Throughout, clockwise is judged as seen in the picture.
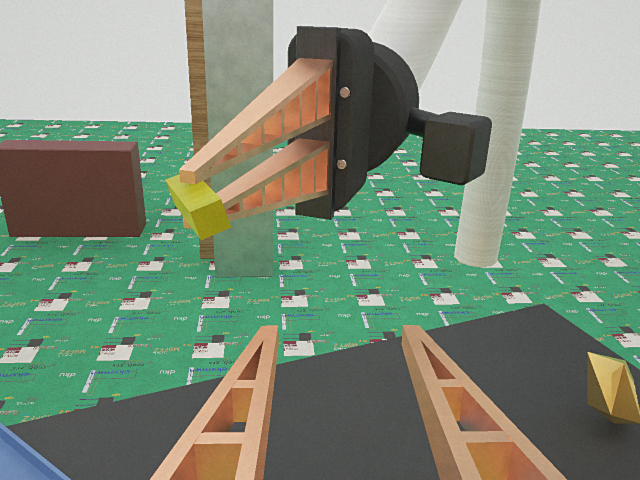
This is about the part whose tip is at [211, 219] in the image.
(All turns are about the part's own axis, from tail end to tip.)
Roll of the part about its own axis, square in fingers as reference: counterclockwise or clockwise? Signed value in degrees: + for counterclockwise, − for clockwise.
16

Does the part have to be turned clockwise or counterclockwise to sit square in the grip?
clockwise

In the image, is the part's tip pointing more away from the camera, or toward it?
toward
